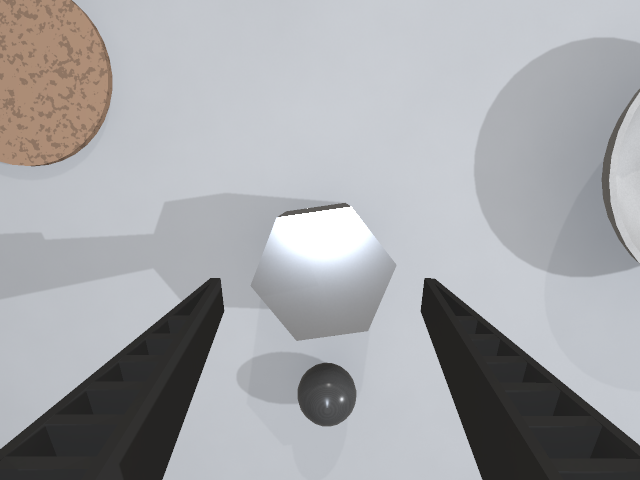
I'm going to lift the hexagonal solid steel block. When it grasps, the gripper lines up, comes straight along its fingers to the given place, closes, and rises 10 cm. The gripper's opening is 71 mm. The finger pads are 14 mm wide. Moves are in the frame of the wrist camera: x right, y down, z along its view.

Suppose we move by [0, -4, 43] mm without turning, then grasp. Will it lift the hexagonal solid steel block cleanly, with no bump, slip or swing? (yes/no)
yes

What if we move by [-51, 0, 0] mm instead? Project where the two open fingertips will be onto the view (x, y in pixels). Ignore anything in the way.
[77, 294] and [277, 295]

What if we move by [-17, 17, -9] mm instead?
[163, 348] and [377, 348]
